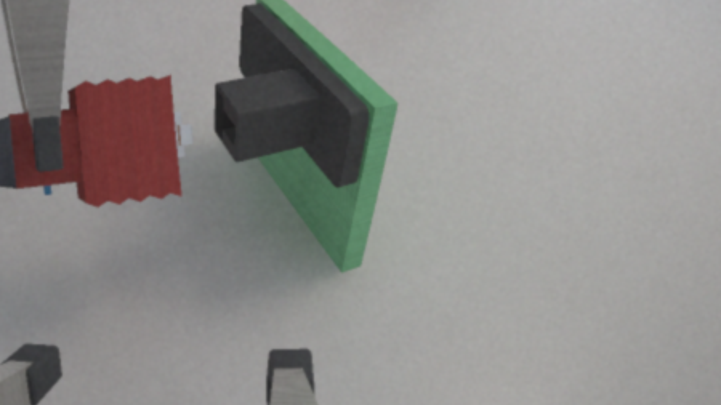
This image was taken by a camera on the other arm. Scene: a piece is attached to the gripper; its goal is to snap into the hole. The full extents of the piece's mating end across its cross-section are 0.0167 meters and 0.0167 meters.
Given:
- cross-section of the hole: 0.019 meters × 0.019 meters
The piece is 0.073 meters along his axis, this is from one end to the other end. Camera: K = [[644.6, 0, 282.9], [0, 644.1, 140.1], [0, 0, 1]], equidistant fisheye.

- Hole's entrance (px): x=225, y=122
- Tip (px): x=185, y=134
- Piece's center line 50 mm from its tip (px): x=47, y=147
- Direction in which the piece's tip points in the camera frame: [0.89, -0.10, 0.44]
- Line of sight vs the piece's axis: 73 degrees
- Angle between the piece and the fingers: 90 degrees
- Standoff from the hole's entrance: 0.0172 m
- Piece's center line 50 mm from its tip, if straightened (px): x=49, y=164
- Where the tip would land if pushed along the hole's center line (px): x=229, y=124
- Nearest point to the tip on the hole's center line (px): x=182, y=132
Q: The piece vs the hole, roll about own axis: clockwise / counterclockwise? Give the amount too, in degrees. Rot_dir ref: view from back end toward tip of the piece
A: Counterclockwise, 34 degrees
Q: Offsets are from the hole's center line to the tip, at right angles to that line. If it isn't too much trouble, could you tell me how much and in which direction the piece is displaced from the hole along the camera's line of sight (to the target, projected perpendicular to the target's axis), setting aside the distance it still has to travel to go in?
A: 4.2 mm toward the camera
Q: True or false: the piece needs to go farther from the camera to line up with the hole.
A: True
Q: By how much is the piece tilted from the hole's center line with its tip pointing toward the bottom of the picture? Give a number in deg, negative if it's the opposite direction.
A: 6
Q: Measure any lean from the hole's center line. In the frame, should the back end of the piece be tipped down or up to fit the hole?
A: down
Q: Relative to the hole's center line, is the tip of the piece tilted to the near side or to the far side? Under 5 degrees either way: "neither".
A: neither
